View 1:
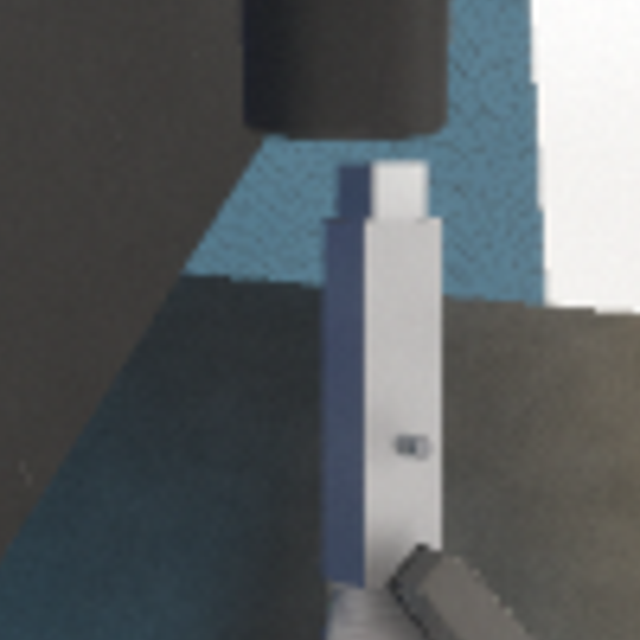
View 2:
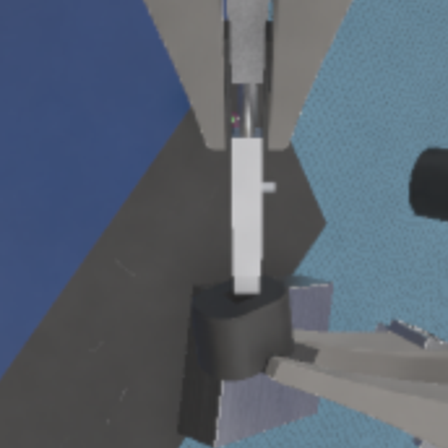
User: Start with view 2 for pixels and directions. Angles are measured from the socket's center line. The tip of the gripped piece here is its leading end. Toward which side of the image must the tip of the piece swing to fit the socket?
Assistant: Right
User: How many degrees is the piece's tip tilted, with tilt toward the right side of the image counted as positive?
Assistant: -5.9°
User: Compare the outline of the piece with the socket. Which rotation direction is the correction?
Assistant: Counterclockwise
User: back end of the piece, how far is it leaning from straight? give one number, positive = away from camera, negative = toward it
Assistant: +3.5°
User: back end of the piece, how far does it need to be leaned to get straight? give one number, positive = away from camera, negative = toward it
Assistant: -3.5°
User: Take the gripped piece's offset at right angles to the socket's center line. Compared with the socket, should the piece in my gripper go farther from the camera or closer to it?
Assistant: It should go farther from the camera.
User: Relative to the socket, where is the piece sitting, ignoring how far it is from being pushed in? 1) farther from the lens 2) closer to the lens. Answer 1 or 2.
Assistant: 2
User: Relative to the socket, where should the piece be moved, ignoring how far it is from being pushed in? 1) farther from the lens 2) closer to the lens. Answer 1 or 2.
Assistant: 1
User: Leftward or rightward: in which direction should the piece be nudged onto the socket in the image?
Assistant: Leftward
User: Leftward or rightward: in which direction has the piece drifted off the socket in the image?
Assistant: Rightward
